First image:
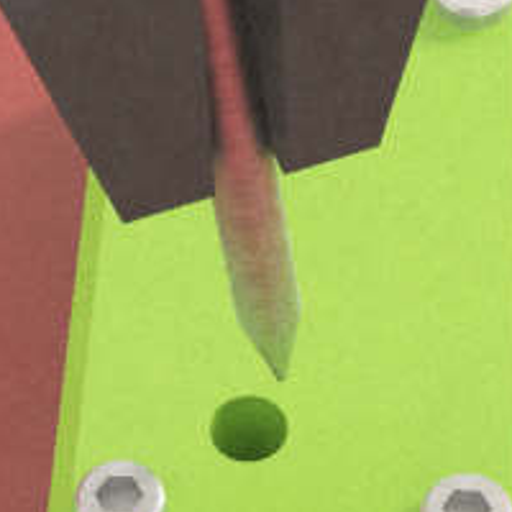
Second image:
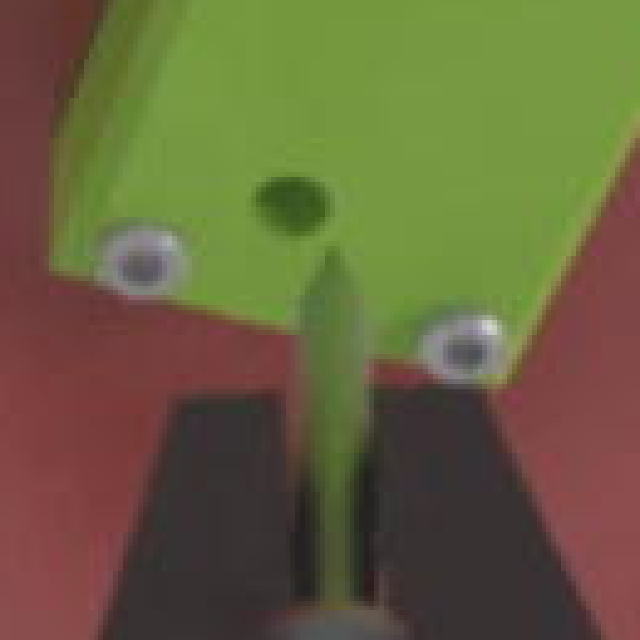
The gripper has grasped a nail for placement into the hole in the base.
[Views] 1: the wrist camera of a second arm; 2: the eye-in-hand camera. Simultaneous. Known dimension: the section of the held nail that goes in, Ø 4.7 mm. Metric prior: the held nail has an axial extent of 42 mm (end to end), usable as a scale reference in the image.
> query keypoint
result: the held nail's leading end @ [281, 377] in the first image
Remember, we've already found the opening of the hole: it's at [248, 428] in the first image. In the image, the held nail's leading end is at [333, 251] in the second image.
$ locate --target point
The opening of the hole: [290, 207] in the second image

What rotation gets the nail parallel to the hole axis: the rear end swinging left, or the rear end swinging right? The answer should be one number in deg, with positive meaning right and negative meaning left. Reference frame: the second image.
2
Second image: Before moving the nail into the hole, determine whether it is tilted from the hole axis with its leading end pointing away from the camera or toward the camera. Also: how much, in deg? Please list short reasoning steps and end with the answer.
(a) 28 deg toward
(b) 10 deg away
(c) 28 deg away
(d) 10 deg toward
Leading end at [333, 251]
30 mm back along its center line: [335, 541]
If it were straight, that would be at [363, 610]
The difference has a component of 62.8 px toward the camera
At about 12.37 px/mm, that's 62.8 / 12.37 = 5.1 mm
Its rear end leans asin(5.1 / 30) = 10° that way, so its leading end points away from the camera
Final answer: b
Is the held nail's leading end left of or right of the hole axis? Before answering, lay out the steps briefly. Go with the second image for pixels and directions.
Leading end at [333, 251], hole at [290, 207]
Gap along the axis ≈ 4.9 mm
Pushed straight in, it lands at [329, 203]
Its miss has a component of 39.5 px right
Scale that way ≈ 14.27 px/mm
Offset = 39.5 / 14.27 = 2.8 mm
Final answer: right
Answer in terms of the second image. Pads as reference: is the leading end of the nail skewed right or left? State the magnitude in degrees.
right, 2 deg
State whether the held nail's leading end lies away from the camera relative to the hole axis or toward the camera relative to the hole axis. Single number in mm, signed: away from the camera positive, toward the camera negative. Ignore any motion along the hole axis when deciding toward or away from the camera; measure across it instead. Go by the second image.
-0.2
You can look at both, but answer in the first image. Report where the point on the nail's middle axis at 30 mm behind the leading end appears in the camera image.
[220, 65]
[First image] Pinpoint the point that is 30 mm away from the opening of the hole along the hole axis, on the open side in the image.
[229, 175]
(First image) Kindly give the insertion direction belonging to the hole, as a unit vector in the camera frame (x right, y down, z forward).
[0.10, 0.63, 0.77]
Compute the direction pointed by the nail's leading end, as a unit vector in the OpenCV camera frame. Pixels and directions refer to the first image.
[0.19, 0.73, 0.66]
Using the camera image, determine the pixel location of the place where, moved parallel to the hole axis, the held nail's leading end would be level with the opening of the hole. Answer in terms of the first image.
[283, 415]
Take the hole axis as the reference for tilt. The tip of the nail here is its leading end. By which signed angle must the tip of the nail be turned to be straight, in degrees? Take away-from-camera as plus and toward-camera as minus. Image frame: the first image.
+9°
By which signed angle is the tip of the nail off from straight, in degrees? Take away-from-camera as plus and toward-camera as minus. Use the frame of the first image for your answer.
-9°
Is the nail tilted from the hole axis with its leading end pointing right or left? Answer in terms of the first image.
right
